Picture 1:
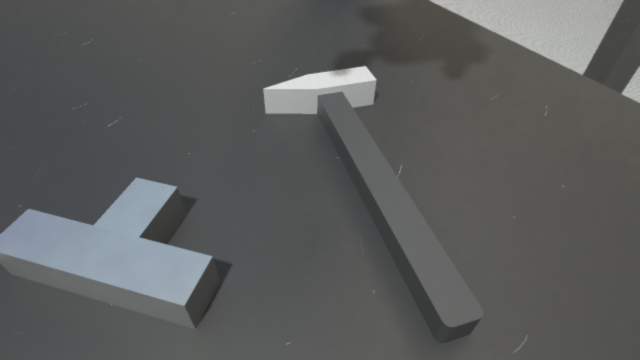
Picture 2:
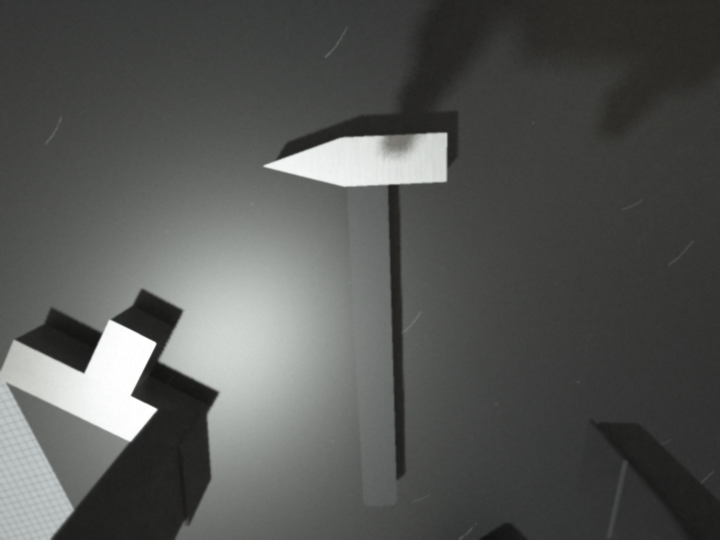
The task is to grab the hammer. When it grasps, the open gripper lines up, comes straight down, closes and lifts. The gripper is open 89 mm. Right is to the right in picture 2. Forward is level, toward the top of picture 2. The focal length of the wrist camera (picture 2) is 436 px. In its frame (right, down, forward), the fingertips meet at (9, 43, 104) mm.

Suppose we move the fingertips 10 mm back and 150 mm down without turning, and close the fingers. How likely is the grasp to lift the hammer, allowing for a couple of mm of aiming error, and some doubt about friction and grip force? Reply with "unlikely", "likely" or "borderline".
borderline

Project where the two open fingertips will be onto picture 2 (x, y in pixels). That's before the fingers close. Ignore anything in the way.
(298, 292) and (452, 297)

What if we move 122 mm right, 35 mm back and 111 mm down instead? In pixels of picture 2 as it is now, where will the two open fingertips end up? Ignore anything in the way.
(531, 364) and (707, 369)

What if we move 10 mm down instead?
(220, 421) and (561, 431)

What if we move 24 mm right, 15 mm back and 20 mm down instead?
(318, 446) and (623, 455)

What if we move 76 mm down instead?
(273, 325) and (491, 332)

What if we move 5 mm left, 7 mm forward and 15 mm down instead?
(207, 385) and (539, 394)

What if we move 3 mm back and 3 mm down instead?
(214, 445) and (574, 456)

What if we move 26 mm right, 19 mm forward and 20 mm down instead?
(323, 338) and (651, 347)
